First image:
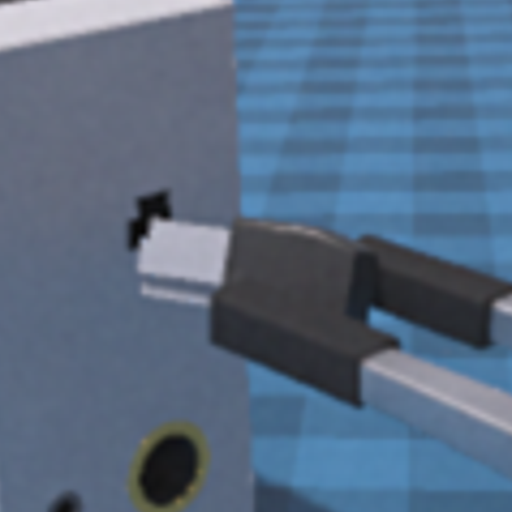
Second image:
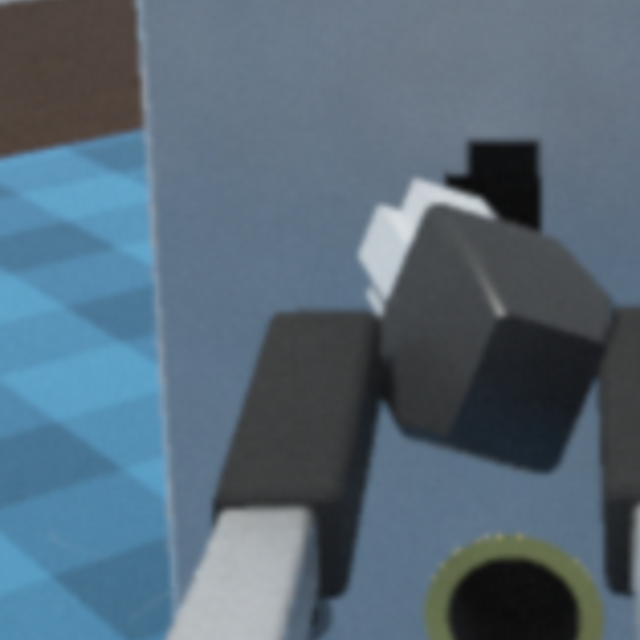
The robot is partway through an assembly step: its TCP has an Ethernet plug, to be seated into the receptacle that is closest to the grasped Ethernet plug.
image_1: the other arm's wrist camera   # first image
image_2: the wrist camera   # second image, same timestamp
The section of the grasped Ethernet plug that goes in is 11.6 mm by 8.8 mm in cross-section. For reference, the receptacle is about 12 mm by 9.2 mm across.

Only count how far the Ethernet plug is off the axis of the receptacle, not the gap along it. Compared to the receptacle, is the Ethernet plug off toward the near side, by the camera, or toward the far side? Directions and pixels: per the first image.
Toward the near side, 5.1 mm.
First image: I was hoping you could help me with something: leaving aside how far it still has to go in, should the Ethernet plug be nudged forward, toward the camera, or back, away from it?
back
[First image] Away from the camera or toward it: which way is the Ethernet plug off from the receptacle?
toward
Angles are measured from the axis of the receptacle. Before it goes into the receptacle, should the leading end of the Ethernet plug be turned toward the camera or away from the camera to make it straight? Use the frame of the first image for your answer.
away
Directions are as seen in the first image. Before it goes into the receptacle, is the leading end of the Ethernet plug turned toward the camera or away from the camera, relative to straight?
toward
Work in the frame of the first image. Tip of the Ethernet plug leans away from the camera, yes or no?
No
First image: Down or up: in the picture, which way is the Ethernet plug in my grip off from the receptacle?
down
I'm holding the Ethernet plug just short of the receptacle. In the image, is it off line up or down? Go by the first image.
down
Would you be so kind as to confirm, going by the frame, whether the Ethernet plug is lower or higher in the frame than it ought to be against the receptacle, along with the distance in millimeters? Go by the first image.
Lower, 4.6 mm
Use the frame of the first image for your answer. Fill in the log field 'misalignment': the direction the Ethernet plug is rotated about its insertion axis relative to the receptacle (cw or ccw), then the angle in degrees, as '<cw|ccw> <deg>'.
cw 24.1
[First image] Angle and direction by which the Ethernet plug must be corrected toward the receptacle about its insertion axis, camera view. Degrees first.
24.1° counterclockwise
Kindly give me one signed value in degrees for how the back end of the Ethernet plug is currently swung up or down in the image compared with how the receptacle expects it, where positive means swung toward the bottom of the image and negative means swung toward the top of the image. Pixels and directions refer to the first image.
-9.5°
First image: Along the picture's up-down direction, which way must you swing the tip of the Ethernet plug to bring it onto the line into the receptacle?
Upward
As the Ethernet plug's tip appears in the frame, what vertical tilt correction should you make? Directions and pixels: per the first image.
Tip tilted up
